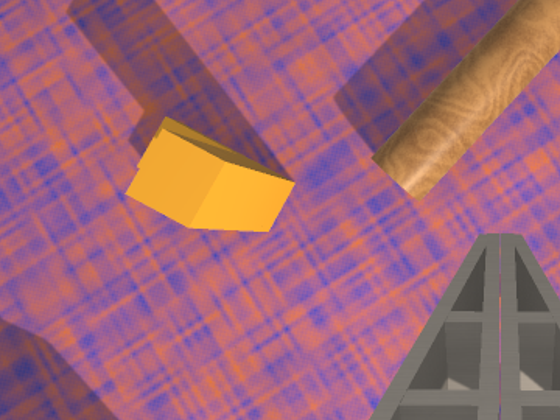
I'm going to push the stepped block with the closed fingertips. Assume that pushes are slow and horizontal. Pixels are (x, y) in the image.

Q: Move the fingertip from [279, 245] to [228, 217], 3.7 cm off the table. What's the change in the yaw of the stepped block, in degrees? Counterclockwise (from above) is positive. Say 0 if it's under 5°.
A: -7
